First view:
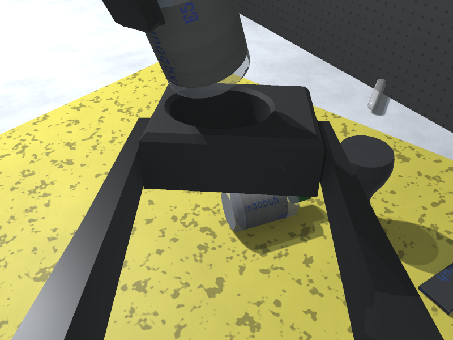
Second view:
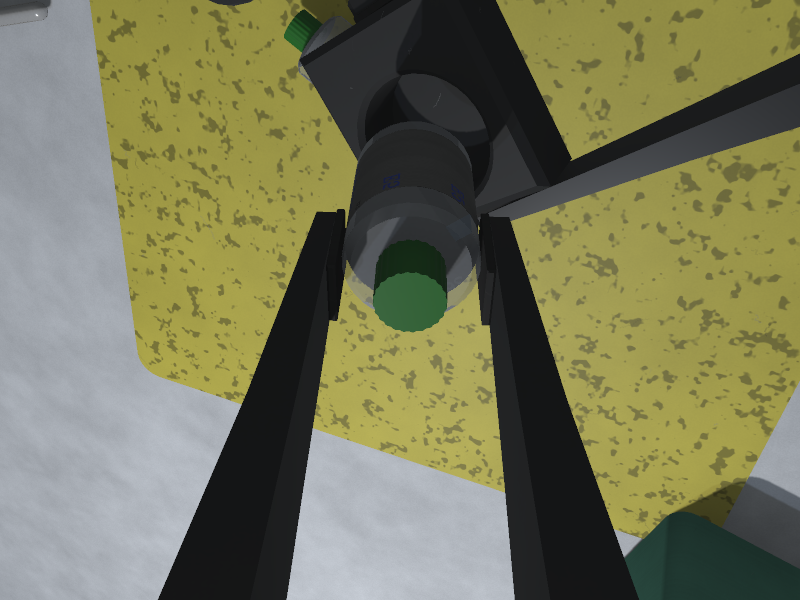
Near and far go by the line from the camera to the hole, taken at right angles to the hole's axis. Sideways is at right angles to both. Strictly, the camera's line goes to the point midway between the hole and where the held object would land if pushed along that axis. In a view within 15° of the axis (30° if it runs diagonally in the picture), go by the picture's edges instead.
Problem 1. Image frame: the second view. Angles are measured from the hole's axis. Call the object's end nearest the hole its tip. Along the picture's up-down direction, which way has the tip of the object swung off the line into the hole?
Upward
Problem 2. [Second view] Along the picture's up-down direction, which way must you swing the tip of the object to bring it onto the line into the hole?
Downward
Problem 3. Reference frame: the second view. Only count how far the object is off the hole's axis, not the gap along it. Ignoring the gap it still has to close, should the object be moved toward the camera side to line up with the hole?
No
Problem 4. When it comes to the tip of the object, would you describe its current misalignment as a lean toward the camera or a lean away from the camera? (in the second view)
Away
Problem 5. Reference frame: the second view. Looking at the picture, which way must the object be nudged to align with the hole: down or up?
Up
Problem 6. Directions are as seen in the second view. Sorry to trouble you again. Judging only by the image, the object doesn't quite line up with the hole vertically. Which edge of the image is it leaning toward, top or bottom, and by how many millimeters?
Bottom, 4 mm
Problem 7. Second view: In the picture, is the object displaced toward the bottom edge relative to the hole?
Yes
